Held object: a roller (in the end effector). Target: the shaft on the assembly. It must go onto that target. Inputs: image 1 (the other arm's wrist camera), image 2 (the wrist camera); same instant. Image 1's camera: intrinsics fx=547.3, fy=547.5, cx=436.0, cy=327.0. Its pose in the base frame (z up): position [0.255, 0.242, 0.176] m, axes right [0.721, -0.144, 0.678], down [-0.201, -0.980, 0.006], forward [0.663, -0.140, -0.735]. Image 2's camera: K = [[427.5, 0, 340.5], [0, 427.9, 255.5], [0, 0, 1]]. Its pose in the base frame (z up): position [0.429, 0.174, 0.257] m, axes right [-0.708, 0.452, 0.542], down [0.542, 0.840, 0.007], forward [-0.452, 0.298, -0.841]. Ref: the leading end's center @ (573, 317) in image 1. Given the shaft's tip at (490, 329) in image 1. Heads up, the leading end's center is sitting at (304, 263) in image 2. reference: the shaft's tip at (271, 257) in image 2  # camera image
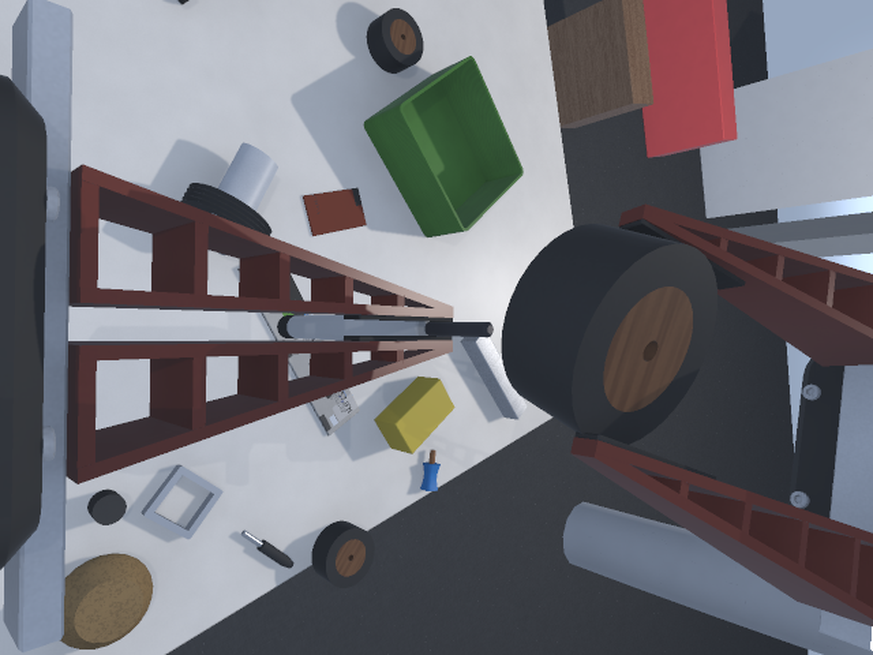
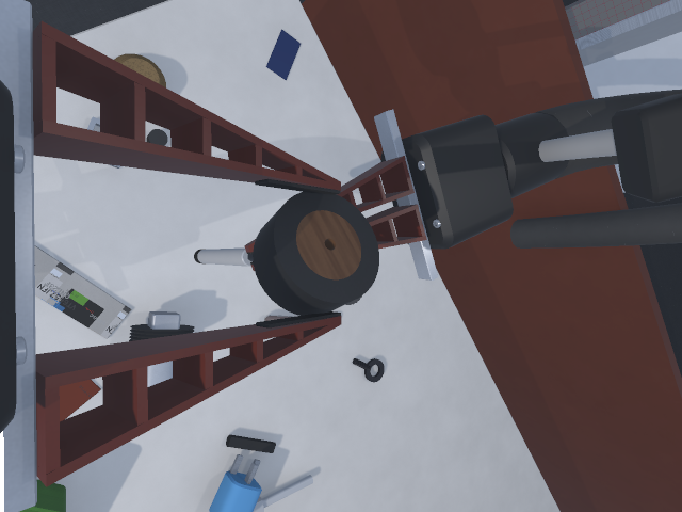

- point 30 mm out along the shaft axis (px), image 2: (303, 257)
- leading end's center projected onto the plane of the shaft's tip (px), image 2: (276, 262)
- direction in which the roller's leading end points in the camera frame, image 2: [-0.51, 0.34, 0.79]
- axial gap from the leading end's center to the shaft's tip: 26.9 mm
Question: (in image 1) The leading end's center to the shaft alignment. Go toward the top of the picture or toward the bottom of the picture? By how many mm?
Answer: 3.1 mm down
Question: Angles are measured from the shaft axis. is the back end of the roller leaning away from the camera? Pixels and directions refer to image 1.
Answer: no
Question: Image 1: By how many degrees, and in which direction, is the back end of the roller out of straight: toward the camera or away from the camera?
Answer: 7°, toward the camera
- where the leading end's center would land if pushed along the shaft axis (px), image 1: (487, 318)
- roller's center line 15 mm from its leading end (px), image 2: (321, 250)
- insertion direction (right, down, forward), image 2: [-0.55, 0.00, 0.84]
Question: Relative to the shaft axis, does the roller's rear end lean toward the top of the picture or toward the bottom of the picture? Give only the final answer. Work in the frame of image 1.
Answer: down
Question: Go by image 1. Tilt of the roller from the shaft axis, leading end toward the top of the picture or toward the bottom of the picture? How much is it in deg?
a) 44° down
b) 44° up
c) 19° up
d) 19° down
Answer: c
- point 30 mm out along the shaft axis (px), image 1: (587, 330)
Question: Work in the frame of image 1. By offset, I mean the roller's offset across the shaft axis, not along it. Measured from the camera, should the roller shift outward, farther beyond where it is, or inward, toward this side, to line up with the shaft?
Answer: Outward
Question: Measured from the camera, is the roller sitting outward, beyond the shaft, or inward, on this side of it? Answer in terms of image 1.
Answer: Inward
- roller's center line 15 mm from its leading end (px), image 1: (625, 340)
